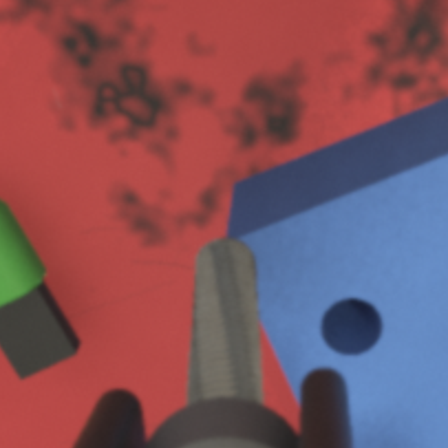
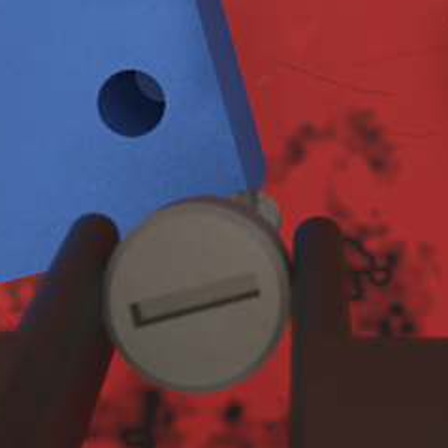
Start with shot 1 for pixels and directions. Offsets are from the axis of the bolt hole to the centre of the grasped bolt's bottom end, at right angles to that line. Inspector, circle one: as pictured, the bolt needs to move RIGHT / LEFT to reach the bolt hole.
Right
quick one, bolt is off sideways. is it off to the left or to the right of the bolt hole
to the left
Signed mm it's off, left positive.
20.5 mm
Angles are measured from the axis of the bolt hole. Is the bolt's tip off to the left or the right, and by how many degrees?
The left, 2.2°
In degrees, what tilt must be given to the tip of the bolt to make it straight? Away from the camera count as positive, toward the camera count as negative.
+7.1°
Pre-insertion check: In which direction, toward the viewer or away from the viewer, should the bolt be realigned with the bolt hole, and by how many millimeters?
Away from the viewer, 14.8 mm
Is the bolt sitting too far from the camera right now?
No
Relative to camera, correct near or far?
Far
